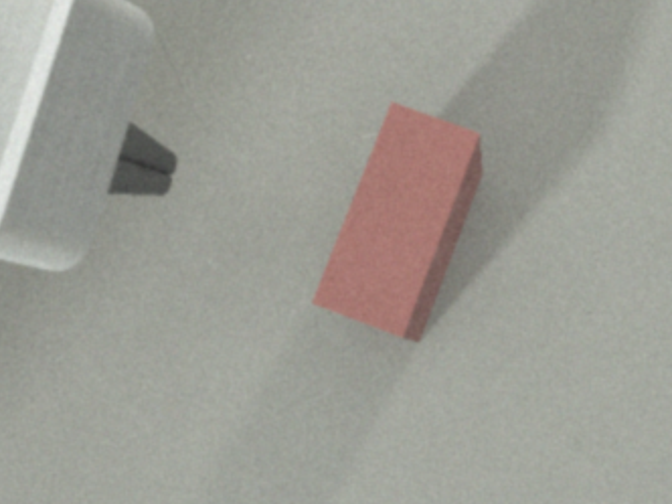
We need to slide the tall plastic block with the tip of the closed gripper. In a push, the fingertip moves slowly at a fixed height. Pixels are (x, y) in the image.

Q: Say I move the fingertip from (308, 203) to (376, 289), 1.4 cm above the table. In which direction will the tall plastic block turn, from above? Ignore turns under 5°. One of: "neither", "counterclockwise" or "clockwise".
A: counterclockwise

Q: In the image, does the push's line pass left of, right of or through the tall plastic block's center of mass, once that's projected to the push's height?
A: Left of it

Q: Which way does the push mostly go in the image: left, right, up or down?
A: down
